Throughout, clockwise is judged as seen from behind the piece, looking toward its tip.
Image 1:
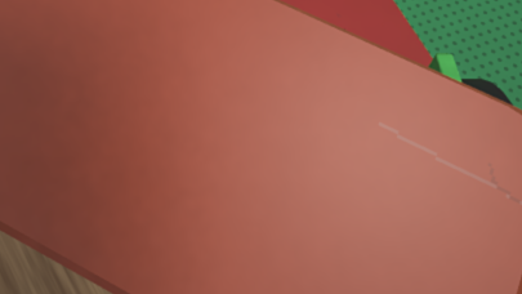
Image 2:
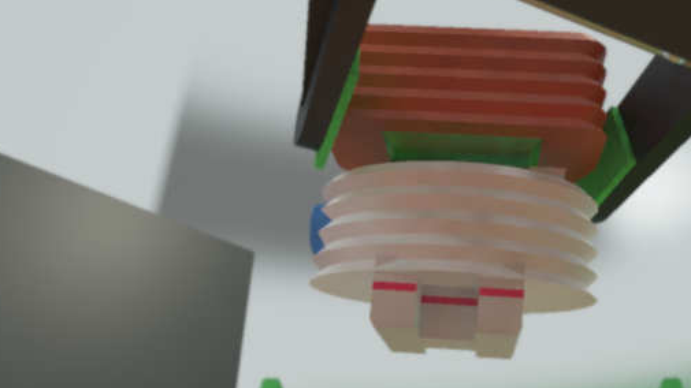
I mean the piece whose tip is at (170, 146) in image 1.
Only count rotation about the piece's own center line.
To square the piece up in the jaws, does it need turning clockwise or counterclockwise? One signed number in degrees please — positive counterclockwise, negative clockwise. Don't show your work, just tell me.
26

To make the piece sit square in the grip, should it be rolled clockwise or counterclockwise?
counterclockwise
